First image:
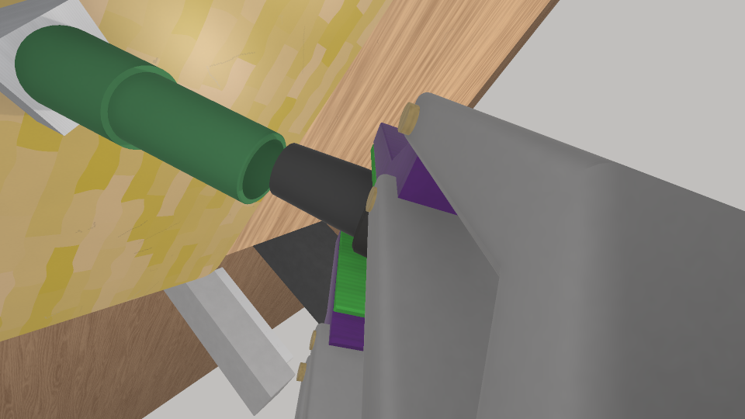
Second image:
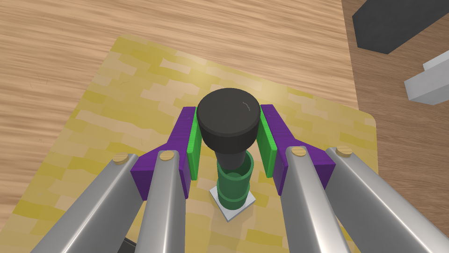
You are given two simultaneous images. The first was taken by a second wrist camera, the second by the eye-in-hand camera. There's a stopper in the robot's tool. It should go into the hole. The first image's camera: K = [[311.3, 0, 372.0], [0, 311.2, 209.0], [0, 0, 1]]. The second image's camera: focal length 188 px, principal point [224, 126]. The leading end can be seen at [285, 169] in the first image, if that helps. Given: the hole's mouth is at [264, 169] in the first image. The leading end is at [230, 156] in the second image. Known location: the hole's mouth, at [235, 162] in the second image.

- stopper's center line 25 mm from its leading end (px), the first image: [358, 201]
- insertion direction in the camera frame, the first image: [-0.89, -0.45, 0.10]
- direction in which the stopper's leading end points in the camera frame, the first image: [-0.91, -0.40, 0.10]
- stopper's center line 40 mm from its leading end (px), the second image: [228, 116]
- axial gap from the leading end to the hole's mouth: 6.5 mm
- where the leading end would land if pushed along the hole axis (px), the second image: [230, 161]
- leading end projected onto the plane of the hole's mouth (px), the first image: [267, 160]
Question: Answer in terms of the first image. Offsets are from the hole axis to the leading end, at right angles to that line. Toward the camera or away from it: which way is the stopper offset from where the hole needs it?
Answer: Toward
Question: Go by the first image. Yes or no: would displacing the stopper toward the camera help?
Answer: No
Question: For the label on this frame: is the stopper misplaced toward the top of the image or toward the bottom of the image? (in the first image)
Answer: Top
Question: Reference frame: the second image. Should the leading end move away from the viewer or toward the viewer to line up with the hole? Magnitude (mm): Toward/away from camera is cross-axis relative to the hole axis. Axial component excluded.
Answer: toward, 0.4 mm
